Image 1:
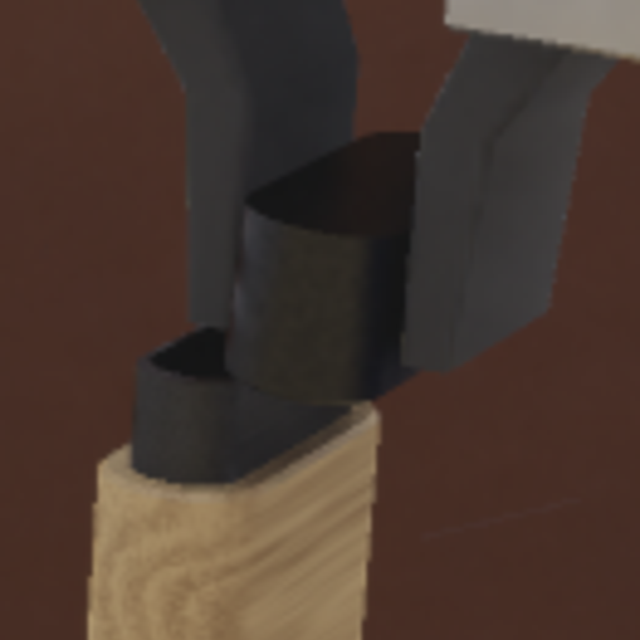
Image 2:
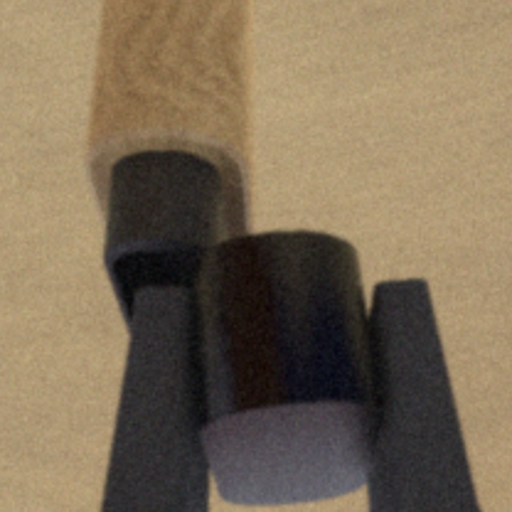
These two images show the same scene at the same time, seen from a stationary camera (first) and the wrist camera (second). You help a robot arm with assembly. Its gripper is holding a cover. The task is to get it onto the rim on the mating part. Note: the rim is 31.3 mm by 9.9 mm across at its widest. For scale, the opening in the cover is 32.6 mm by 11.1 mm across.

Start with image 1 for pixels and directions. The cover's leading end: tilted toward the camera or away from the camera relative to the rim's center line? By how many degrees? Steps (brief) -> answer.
If it were straight, the cover would be seen about 74° from end-on
It's seen about 71° from end-on
Its tail end leans 74 - 71 = 3° toward the camera, so its leading end points away from the camera
Final answer: away, 3°
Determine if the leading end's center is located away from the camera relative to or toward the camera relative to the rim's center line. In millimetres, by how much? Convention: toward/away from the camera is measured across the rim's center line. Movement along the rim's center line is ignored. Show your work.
Image 1: leading end at [359, 345], rim at [250, 337]
Image 2: leading end at [277, 315], rim at [174, 315]
Let g be the gap along the axis, d the offset away from image 1's camera, and s the offset to the right in image 1
s ≈ 9.3 mm
In image 1 it looks 0.0 mm out along the axis: 0.96 g + 0.28 d = 0.0
In image 2 it looks -0.3 mm out along the axis: 0.92 g - 0.35 d - 0.2 s = -0.3
Solving: g = 0.7 mm, d = -2.5 mm
Final answer: toward, 2.5 mm
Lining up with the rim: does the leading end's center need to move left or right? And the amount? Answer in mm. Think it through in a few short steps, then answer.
Leading end at [359, 345], rim at [250, 337]
Gap along the axis ≈ 0.8 mm
Pushed straight on, it lands at [359, 354]
Its miss has a component of 109.8 px right
Scale that way ≈ 11.79 px/mm
Offset = 109.8 / 11.79 = 9.3 mm
Final answer: left, 9.3 mm
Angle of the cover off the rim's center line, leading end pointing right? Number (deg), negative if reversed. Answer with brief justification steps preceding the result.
Leading end at [359, 345]
10 mm back along its center line: [376, 233]
If it were straight, that would be at [369, 231]
The difference has a component of 7.2 px right
At about 11.96 px/mm, that's 7.2 / 11.96 = 0.6 mm
Its tail end leans asin(0.6 / 10) = 3° that way, so its leading end points left
Final answer: -3
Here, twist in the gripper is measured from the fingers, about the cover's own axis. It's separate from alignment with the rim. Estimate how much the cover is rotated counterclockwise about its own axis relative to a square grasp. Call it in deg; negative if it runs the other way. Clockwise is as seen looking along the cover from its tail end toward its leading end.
0
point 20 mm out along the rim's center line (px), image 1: [267, 109]
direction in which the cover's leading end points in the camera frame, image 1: [-0.11, 0.95, 0.31]
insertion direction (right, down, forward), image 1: [-0.05, 0.96, 0.26]
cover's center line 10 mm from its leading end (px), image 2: [287, 416]
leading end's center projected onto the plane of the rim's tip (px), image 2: [276, 308]
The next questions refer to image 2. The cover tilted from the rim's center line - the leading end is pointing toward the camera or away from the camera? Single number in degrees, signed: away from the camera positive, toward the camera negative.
-1
